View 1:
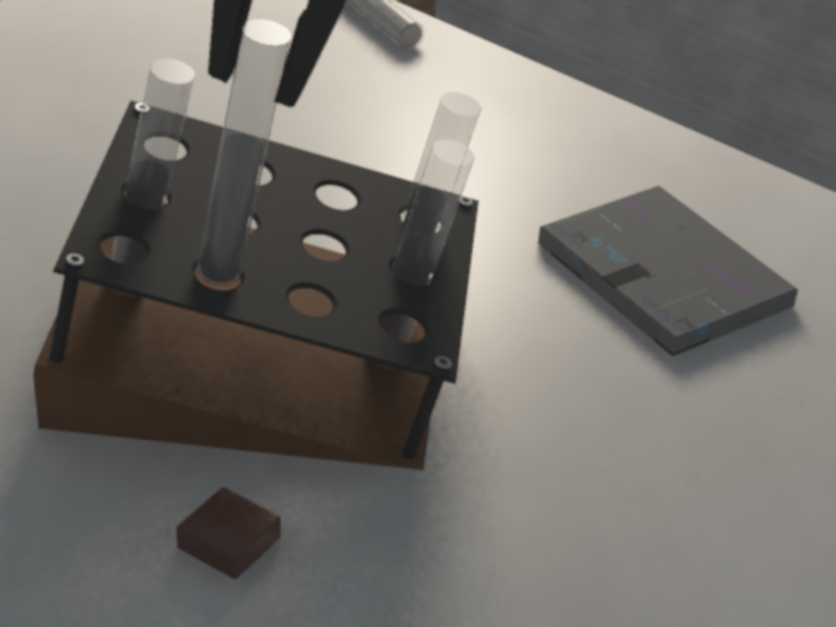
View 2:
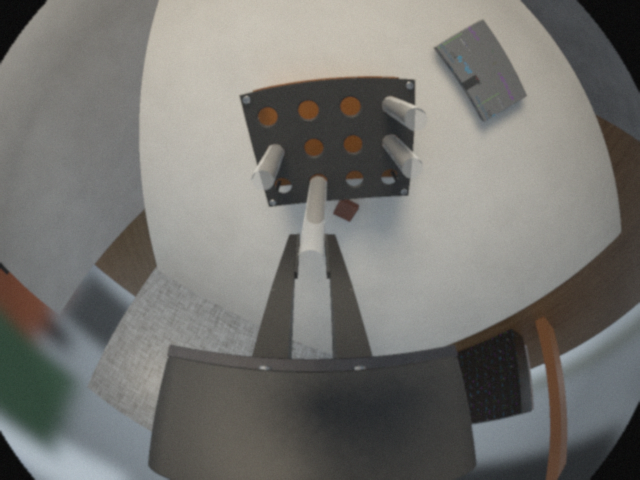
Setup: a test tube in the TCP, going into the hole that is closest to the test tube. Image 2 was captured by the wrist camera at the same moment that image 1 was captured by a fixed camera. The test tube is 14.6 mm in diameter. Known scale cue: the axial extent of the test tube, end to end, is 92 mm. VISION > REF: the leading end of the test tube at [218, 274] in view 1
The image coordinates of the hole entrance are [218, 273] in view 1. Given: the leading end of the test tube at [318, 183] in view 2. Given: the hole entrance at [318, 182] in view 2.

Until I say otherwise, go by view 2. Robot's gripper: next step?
Swing the test tube's rear end 2° to the right, pivoting on its tip. Shift the test tube 1.1 mm toward the viewer. Then slide it straight in.
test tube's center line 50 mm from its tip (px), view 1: [243, 148]
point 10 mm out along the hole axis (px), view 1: [224, 249]
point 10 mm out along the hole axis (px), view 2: [318, 187]
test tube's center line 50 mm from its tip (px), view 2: [315, 215]
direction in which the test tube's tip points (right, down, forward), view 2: [0.07, -0.68, 0.73]
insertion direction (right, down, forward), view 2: [0.02, -0.69, 0.72]
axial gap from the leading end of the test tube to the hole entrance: 0.4 mm
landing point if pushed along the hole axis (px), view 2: [318, 183]
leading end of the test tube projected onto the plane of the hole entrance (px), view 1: [217, 275]
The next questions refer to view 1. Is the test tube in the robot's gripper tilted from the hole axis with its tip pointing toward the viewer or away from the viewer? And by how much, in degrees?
toward, 1°
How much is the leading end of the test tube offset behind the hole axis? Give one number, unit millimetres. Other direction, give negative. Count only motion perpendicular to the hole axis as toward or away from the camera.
-1.1
